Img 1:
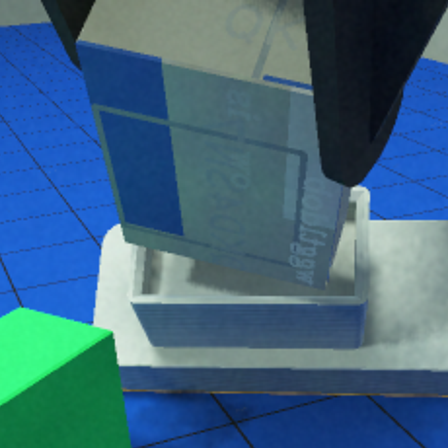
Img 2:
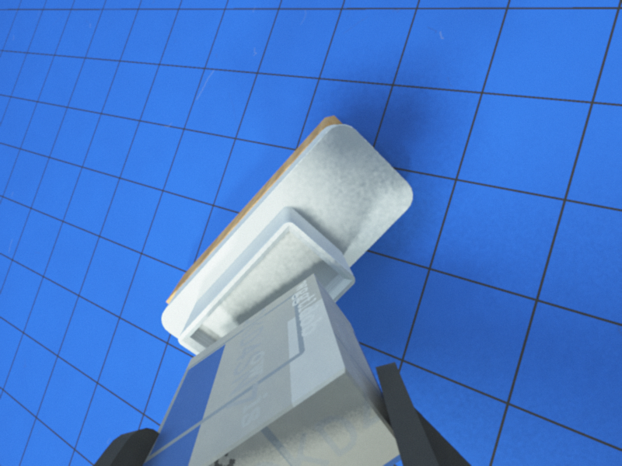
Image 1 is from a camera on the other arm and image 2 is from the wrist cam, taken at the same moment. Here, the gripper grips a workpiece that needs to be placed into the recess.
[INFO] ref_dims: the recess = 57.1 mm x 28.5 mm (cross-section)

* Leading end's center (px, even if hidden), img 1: x=236, y=230
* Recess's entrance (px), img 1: x=248, y=244
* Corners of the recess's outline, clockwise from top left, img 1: x=148, y=198, x=356, y=197, x=355, y=292, x=139, y=291
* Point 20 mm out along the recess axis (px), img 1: x=241, y=199
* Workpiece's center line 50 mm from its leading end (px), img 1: x=232, y=66
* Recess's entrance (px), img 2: x=266, y=310
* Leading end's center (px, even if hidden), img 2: x=271, y=340
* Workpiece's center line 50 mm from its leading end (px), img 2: x=266, y=452
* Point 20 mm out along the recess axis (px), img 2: x=264, y=340
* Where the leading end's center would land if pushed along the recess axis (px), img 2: x=272, y=320
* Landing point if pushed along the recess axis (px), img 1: x=241, y=258
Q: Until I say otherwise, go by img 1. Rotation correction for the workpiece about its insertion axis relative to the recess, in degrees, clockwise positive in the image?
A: -12.6
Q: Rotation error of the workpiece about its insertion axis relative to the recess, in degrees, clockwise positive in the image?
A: +12.6
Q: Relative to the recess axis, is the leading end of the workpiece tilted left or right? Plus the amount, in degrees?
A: Left, 5.4°
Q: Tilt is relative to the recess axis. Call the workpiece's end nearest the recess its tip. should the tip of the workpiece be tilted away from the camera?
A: yes
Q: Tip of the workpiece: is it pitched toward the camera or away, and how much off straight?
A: Toward, 3.1°
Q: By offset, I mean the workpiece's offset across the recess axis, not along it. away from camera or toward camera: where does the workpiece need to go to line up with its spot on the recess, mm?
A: away from camera, 4 mm
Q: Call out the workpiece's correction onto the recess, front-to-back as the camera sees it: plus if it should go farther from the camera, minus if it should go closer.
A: +4 mm
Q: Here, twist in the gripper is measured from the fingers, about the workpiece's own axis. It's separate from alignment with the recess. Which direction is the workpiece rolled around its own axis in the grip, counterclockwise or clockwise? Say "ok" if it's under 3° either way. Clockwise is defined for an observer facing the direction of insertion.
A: Counterclockwise
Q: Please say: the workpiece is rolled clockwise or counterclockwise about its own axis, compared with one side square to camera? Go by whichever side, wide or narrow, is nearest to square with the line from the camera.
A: Clockwise
